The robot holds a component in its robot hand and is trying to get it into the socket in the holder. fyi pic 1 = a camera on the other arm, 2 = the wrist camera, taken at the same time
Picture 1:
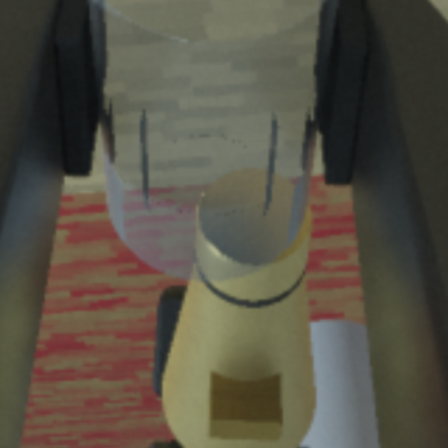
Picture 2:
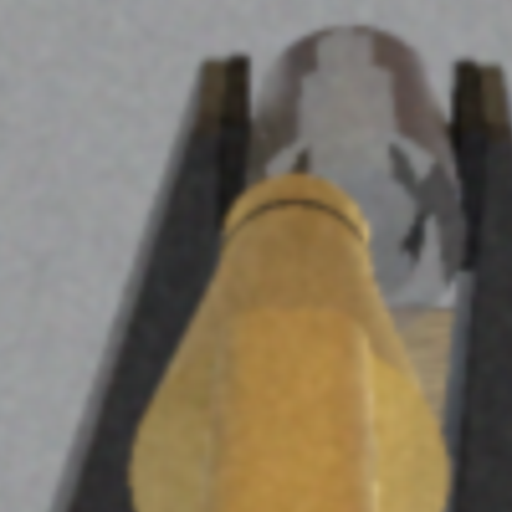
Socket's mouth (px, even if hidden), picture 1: (207, 189)
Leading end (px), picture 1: (254, 214)
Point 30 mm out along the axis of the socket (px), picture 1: (203, 329)
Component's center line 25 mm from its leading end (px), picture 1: (244, 325)
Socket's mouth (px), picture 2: (352, 237)
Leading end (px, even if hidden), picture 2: (295, 243)
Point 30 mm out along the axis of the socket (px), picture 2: (358, 376)
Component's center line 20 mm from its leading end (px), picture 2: (293, 336)
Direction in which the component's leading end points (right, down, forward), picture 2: [0.03, -0.55, 0.84]
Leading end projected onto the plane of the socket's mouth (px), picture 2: (296, 209)
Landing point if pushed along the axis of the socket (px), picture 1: (258, 169)

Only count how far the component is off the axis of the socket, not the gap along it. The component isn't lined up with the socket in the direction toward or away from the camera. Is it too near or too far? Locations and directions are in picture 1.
Too far

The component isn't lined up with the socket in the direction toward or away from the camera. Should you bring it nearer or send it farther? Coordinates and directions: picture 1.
Nearer

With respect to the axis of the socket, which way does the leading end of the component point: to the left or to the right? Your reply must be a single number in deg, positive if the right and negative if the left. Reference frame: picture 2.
0
